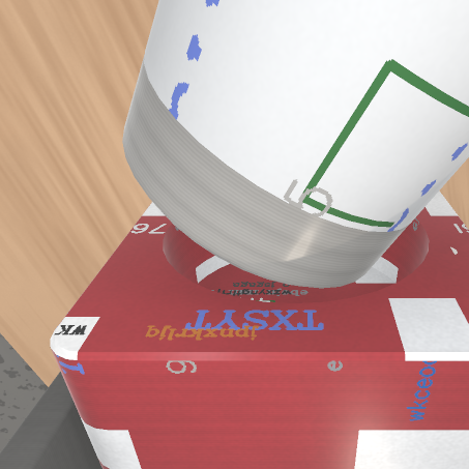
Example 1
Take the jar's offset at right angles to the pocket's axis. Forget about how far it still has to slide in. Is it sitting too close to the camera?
Yes
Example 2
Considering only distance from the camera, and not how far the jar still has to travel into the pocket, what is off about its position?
It is too close to the camera
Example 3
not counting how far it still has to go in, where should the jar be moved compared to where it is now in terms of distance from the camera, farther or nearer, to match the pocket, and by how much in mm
farther, 9.4 mm
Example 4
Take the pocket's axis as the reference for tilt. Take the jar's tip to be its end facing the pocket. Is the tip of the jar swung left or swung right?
It's swung left.
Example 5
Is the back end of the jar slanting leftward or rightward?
It slants rightward.
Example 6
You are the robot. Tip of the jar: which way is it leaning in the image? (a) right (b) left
b
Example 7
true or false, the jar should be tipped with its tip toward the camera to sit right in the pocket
true
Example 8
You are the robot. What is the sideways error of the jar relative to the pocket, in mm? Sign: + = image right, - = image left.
-7.4 mm
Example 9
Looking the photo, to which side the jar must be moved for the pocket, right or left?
Right
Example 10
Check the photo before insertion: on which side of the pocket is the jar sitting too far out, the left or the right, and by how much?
The left, 7.4 mm
